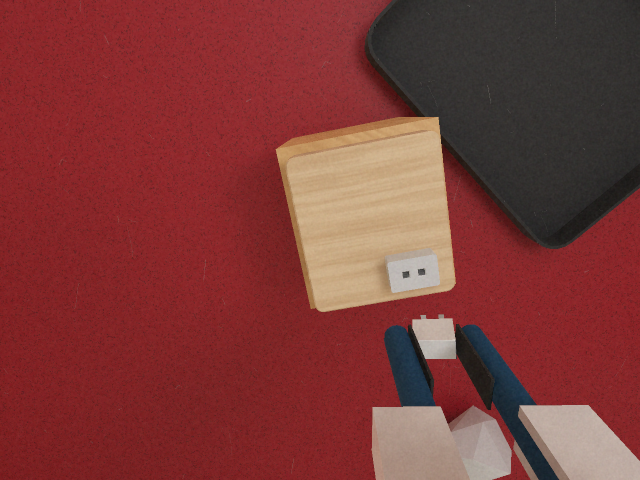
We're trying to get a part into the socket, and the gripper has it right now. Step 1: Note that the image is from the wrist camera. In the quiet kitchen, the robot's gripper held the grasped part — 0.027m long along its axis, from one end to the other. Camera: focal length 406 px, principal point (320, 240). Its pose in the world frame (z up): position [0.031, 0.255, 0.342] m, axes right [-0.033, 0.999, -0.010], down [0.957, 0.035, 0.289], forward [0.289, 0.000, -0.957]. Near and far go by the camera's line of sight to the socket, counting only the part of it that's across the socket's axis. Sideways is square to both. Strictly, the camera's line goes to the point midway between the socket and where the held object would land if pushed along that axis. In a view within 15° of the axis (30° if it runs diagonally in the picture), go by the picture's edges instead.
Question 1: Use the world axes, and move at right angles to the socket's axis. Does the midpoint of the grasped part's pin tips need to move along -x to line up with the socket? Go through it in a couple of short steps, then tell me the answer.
Move right ≈ 2.4 mm, along [-0.53, 0.85, 0.00]
Move to the far side ≈ -13.9 mm, along [0.85, 0.53, 0.00]
x: 2.4 × -0.53 + -13.9 × 0.85 = -13.1 mm
=> yes
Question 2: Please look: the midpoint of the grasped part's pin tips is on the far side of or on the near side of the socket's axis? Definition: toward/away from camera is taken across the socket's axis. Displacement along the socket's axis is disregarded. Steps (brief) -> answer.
Tip at (432, 317), socket at (413, 273)
Gap along the axis ≈ 21.5 mm
Pushed straight in, it lands at (421, 297)
Its miss has a component of 24.7 px to the far side
Scale that way ≈ 1.78 px/mm
Offset = 24.7 / 1.78 = 13.9 mm
=> far side
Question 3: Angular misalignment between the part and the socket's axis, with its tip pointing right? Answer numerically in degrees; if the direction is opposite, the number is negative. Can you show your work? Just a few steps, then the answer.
Tip at (432, 317)
20 mm back along its center line: (433, 340)
If it were straight, that would be at (444, 339)
The difference has a component of 9.9 px left
At about 2.4 px/mm, that's 9.9 / 2.4 = 4.1 mm
Its back end leans asin(4.1 / 20) = 12° that way, so its tip points right
=> 12
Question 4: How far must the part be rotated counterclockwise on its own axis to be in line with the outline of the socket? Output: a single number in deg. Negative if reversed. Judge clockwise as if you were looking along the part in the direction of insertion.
2
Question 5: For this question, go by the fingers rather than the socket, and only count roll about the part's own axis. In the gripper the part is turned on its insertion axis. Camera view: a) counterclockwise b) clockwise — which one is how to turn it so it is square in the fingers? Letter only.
b
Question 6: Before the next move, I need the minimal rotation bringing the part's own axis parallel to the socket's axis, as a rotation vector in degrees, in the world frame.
[-12, -3, 0]
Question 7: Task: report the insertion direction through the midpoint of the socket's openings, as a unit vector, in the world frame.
[0.00, 0.00, -1.00]
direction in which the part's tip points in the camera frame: [0.22, -0.32, 0.92]
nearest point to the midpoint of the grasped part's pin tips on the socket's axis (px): (423, 291)
